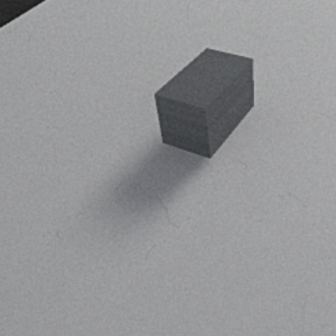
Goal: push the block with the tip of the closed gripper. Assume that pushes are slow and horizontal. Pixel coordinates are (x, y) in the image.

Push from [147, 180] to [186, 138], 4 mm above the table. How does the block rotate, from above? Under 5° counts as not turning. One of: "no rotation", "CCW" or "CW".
no rotation
